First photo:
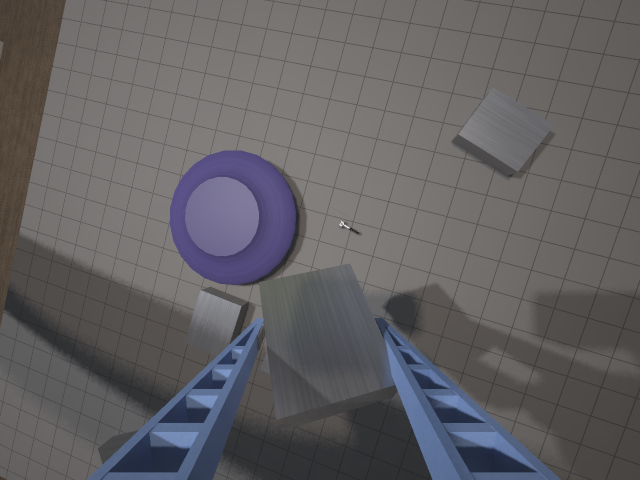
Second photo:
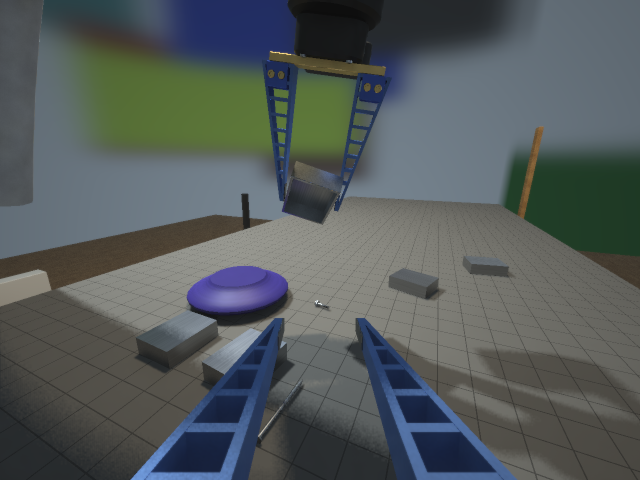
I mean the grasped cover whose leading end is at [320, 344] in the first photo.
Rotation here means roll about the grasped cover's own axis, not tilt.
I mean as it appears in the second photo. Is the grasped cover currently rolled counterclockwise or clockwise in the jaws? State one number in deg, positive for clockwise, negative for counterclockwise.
+14

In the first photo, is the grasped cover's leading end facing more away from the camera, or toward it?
Away

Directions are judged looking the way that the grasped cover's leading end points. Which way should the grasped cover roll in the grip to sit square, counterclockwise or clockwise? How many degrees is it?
Clockwise, 14 deg

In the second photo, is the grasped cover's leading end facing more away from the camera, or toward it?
Toward

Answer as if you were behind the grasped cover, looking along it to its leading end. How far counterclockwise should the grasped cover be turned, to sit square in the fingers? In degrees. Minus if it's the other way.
-14
